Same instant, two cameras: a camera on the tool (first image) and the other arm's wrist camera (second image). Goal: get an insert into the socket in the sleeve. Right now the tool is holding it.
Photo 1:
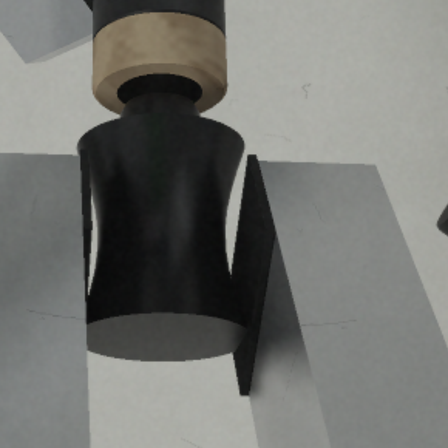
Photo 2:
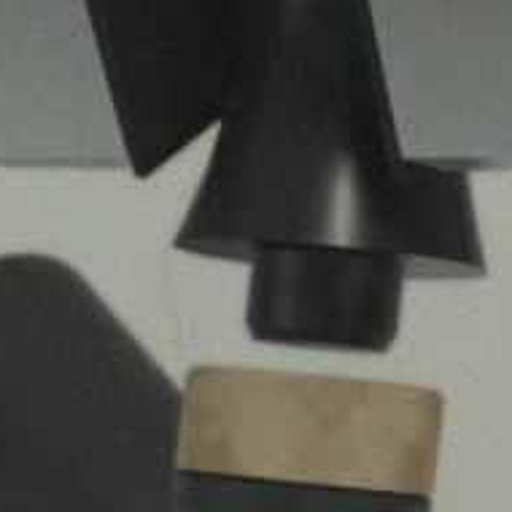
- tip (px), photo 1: (159, 108)
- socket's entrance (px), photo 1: (159, 93)
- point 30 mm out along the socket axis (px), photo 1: (162, 347)
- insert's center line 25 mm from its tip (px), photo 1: (162, 319)
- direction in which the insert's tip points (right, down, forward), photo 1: [0.02, -0.93, 0.37]
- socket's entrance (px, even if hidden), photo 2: (315, 378)
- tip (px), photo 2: (318, 346)
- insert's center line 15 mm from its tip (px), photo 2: (347, 93)
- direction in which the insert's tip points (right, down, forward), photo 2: [-0.11, 0.99, 0.07]
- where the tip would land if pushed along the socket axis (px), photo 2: (315, 378)
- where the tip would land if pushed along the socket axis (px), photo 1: (159, 93)
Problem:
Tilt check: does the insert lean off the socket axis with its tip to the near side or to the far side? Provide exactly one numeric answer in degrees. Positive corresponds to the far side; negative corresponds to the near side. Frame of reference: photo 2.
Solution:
0
